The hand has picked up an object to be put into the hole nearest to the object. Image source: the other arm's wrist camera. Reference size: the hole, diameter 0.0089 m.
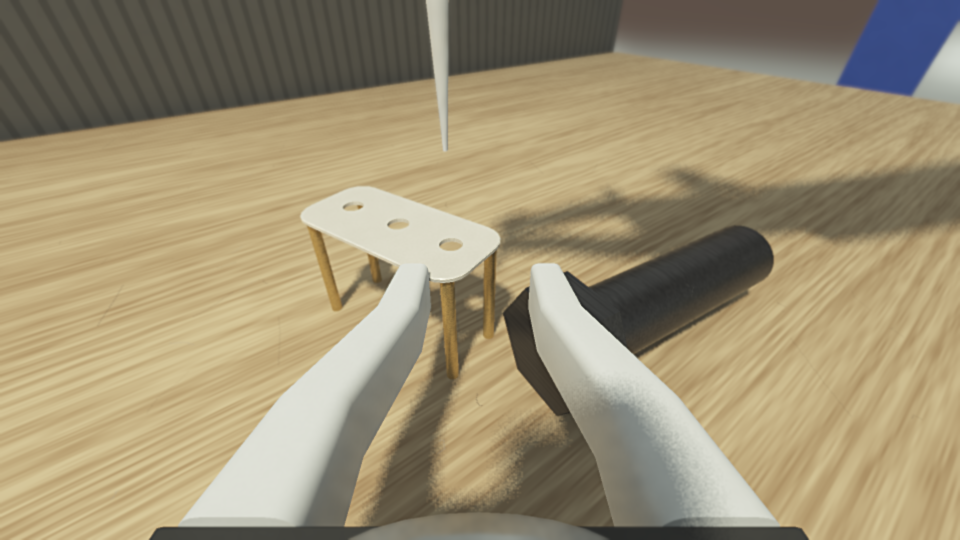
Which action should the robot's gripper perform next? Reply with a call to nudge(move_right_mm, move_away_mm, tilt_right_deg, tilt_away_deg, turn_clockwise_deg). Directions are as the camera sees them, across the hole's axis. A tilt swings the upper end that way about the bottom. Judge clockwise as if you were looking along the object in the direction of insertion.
nudge(0.3, -0.4, 0, 0, 0)
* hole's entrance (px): (450, 244)
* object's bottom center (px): (445, 150)
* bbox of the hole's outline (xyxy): [438, 237, 462, 251]
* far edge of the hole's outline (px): (450, 237)
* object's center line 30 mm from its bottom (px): (439, 41)
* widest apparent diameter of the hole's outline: 24 px
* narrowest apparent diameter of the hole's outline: 13 px
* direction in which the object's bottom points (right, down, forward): [0.00, 0.80, 0.60]
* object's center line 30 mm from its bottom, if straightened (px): (439, 41)
